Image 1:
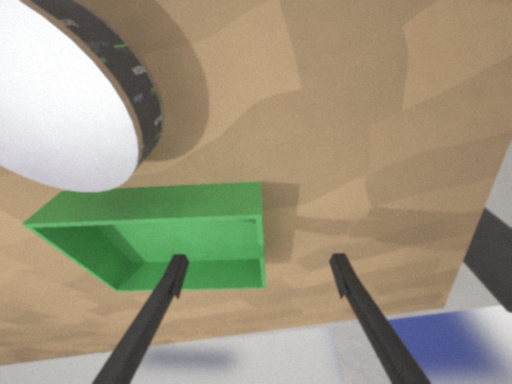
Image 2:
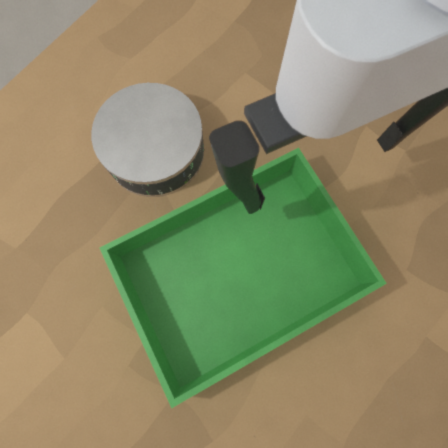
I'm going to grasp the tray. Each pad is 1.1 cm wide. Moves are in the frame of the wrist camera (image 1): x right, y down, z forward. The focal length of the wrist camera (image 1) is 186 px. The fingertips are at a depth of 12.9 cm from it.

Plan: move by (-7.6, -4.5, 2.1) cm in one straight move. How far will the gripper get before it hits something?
About 5.7 cm
